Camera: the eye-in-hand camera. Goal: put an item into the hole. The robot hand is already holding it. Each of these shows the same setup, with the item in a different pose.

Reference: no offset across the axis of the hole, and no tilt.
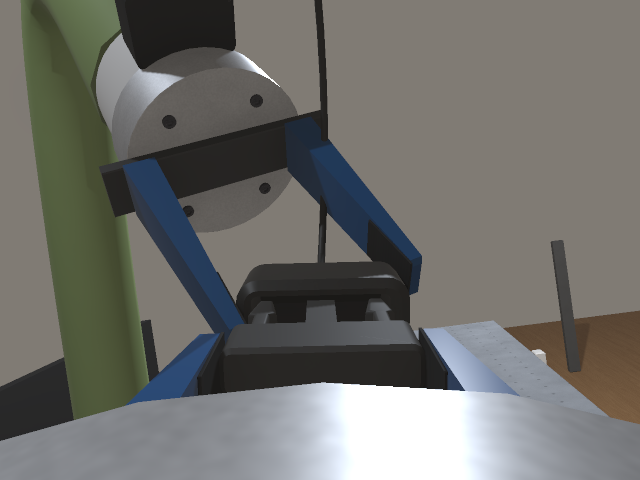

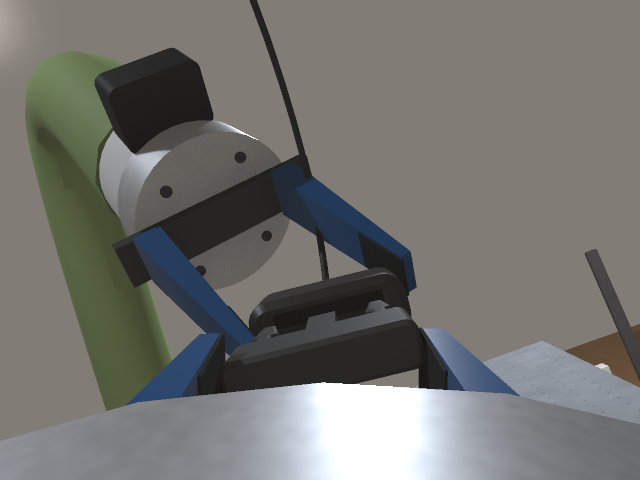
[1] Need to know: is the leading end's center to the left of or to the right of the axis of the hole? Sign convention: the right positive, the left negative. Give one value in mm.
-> 0
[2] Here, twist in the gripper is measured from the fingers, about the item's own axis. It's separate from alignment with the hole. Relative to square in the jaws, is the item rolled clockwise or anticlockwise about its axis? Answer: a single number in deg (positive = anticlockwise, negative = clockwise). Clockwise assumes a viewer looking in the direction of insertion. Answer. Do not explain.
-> +13
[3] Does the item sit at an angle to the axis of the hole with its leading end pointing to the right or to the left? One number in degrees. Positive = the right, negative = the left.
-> 0
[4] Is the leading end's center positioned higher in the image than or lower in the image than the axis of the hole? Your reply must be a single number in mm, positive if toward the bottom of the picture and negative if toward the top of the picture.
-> 0
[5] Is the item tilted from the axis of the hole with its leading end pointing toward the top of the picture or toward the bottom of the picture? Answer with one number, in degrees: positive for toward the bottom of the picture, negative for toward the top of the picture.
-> 0
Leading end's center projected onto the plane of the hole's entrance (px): (325, 317)
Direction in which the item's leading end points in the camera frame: [0.02, -0.04, 1.00]

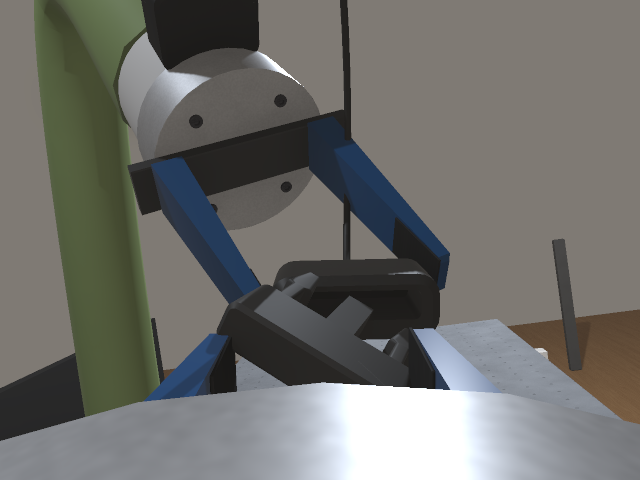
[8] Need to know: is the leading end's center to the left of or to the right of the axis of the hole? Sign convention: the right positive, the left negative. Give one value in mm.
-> 0
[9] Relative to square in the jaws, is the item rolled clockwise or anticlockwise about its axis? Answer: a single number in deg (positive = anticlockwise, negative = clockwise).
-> -28
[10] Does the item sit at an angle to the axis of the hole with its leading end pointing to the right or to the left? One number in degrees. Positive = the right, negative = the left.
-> +18
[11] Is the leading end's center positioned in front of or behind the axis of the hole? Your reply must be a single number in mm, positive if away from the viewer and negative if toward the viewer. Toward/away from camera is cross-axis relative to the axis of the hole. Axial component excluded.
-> 0
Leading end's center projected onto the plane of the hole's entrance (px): (354, 305)
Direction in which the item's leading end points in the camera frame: [0.31, -0.16, 0.94]

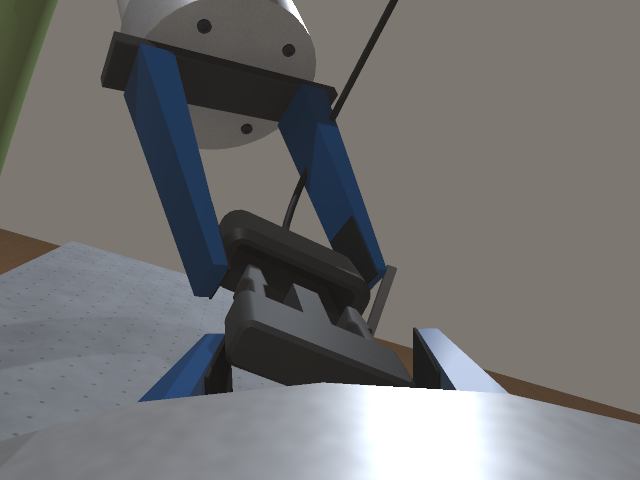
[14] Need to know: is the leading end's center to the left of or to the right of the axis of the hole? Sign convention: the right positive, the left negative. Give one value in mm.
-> 0
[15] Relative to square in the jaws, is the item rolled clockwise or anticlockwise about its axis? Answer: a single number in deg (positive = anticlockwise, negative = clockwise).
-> -29
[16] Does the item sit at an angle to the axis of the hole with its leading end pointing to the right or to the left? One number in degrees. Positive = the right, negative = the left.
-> 0
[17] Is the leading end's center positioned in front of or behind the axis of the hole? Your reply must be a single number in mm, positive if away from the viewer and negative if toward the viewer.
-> 0
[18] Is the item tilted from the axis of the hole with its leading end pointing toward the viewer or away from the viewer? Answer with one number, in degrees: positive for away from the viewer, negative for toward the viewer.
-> 0
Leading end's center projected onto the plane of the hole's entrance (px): (293, 282)
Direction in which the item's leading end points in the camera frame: [-0.17, -0.27, 0.95]

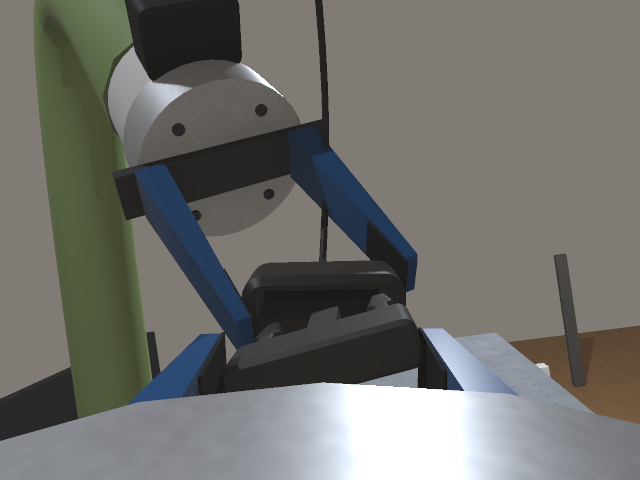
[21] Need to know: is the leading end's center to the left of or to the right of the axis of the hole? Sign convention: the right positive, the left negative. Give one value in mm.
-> +2
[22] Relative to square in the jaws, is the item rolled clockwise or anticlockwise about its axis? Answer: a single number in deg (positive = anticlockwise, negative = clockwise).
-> +15
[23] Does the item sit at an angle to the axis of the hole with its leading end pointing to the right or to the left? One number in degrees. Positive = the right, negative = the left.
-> +3
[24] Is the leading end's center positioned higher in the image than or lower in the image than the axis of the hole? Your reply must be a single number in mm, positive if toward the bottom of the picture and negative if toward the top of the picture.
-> +2
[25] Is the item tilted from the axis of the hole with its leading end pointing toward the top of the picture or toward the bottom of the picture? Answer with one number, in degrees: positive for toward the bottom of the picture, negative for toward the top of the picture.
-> +3
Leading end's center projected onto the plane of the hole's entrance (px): (328, 310)
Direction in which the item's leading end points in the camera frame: [0.05, -0.08, 1.00]

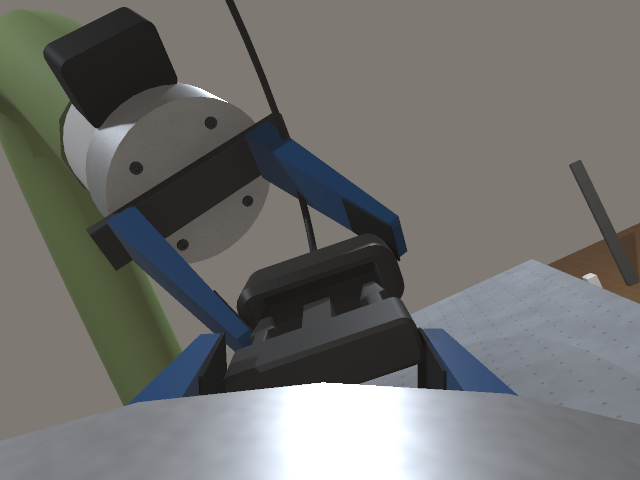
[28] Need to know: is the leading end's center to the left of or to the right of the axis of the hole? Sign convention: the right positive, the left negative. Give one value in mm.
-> +1
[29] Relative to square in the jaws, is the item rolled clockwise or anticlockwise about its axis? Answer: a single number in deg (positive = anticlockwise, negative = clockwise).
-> +18
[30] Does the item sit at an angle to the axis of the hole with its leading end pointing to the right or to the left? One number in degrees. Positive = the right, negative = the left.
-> 0
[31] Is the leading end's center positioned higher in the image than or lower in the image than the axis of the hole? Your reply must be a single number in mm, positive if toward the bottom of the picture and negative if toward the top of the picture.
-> +2
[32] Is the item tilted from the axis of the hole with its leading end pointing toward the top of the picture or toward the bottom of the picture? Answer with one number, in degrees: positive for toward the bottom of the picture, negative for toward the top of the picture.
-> 0
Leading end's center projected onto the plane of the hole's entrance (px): (320, 304)
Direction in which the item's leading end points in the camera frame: [0.00, -0.15, 0.99]

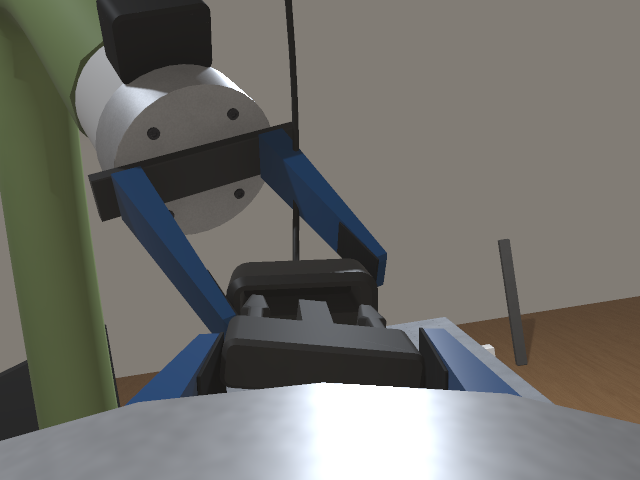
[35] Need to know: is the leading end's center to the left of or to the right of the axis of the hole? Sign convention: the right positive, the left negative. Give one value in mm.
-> +1
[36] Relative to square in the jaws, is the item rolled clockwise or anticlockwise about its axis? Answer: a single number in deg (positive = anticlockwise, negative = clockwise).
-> -8
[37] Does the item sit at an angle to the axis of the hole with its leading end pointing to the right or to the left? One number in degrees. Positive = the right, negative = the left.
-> 0
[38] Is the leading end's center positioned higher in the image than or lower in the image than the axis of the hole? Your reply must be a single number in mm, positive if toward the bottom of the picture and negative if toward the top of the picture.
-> -3
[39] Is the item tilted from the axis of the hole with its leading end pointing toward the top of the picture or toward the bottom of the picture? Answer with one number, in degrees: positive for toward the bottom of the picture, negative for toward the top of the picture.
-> 0
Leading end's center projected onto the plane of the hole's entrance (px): (305, 290)
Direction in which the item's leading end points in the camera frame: [-0.08, -0.15, 0.98]

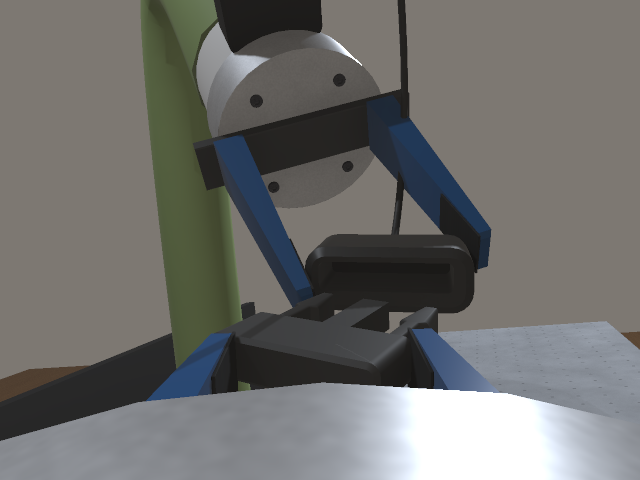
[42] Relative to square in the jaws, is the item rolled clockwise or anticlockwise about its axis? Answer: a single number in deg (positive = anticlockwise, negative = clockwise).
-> +1
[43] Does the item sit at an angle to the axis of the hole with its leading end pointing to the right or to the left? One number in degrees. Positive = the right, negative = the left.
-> +20
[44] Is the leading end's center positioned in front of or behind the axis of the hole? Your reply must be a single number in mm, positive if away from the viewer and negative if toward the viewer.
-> +6
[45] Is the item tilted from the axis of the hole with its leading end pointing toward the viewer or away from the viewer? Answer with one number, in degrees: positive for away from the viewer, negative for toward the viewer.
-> -7
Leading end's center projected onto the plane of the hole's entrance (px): (381, 298)
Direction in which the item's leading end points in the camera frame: [0.52, -0.17, 0.84]
